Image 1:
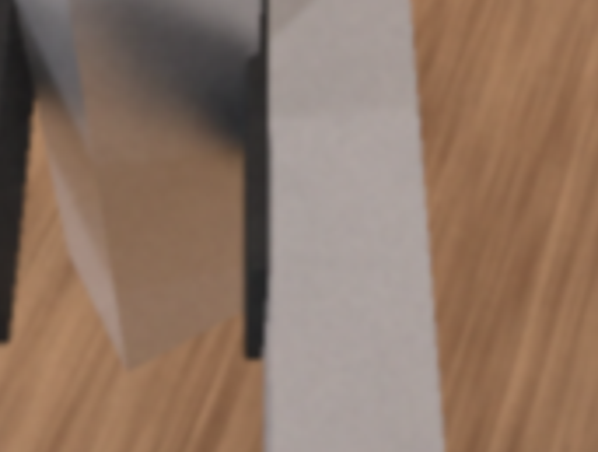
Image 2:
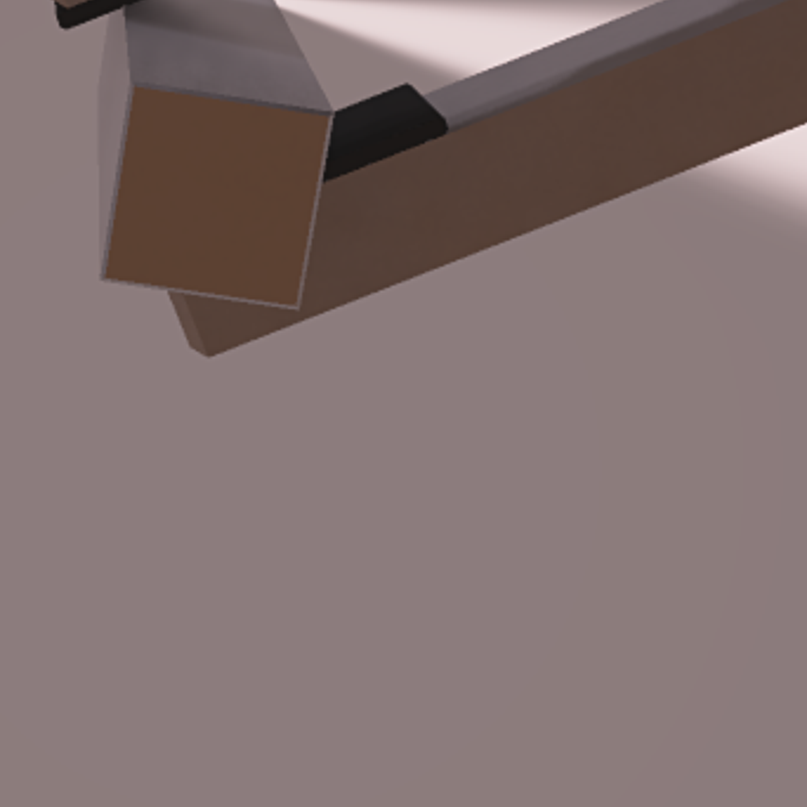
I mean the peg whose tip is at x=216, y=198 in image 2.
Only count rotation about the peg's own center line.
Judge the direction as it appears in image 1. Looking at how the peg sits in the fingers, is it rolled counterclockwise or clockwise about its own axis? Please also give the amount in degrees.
counterclockwise, 30.2 deg
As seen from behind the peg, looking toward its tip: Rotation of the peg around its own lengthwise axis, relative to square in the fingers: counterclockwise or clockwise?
counterclockwise
